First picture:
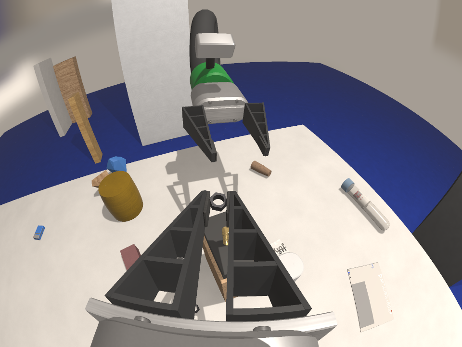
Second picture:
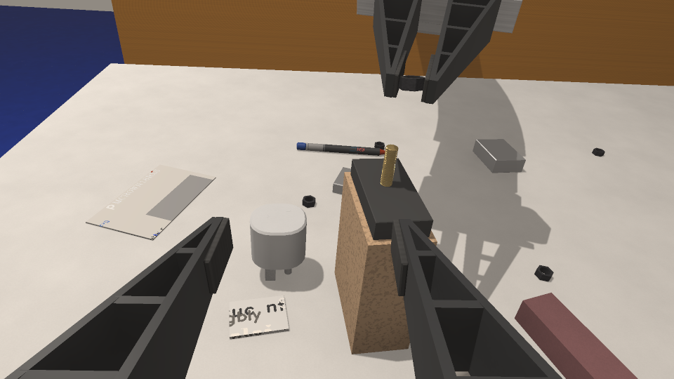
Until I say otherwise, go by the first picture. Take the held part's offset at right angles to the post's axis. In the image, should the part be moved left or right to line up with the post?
Right

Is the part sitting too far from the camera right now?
Yes

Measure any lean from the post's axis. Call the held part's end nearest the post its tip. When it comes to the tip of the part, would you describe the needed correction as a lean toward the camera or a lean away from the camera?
Toward

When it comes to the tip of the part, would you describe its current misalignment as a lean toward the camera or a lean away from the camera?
Away

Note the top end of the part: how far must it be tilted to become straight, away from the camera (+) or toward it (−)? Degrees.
11°

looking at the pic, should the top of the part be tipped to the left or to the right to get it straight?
left

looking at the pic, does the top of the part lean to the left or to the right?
right
